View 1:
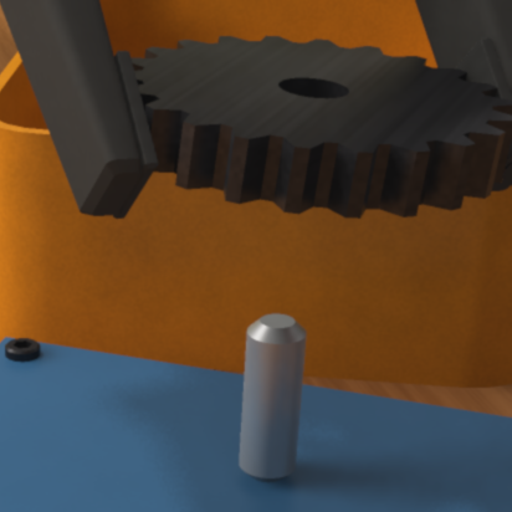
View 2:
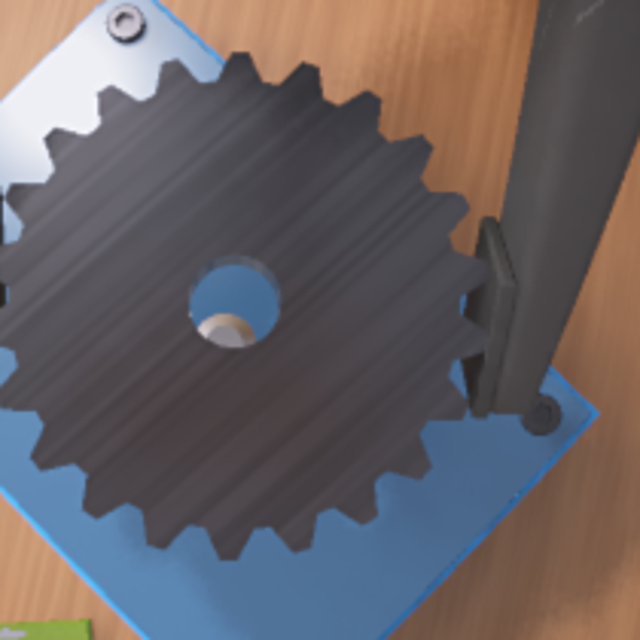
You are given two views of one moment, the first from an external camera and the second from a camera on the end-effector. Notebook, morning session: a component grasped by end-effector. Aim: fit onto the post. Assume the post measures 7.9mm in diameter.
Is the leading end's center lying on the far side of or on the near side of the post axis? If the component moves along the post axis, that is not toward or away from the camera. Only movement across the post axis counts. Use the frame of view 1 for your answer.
far side
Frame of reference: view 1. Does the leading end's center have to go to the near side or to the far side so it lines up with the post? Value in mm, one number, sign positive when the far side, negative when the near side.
-2.7
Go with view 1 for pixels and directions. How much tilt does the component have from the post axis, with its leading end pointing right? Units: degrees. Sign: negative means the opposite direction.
-5
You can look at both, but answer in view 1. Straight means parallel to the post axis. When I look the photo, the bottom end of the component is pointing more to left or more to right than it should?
left
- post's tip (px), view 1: (277, 320)
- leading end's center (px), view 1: (303, 148)
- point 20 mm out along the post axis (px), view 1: (287, 179)
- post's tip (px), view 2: (223, 344)
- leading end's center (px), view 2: (234, 308)
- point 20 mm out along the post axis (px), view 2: (208, 325)
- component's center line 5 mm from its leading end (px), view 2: (234, 303)
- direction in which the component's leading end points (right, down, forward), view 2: [0.01, 0.12, 0.99]
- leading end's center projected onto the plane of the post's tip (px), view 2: (247, 332)
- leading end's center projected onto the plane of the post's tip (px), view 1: (291, 313)
